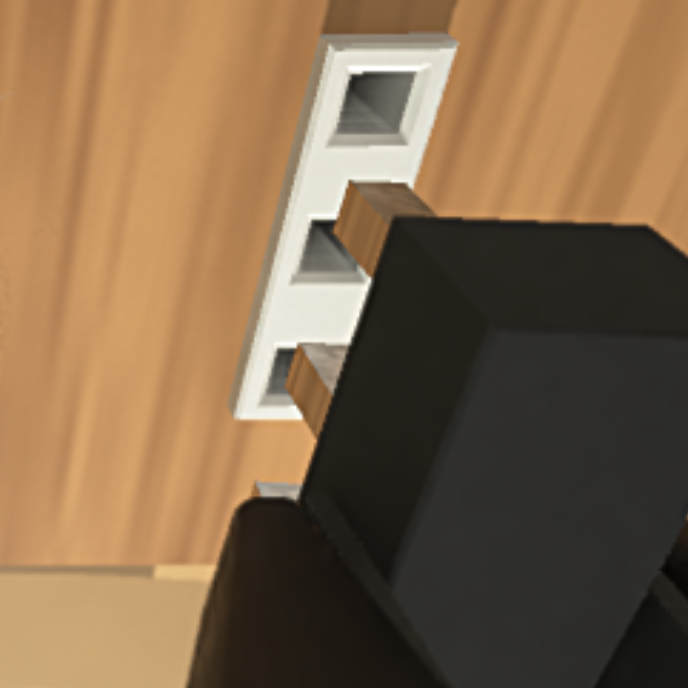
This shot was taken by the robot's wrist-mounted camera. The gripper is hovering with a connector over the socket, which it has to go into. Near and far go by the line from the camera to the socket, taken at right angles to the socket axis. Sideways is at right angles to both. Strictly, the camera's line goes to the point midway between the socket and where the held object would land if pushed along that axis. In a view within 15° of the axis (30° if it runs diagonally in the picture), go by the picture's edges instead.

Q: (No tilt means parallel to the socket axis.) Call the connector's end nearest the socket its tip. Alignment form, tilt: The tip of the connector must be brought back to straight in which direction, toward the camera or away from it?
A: The tip must be brought back 2° toward the camera.

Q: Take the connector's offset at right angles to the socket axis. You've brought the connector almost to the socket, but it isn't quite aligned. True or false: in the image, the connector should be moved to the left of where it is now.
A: False

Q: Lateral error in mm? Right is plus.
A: -6.0 mm

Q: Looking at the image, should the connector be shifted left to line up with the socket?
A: No

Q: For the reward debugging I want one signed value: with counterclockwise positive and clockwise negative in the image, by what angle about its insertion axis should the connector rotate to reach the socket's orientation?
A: 2°

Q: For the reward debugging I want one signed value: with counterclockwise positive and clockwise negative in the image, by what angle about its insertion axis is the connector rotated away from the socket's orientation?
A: -2°
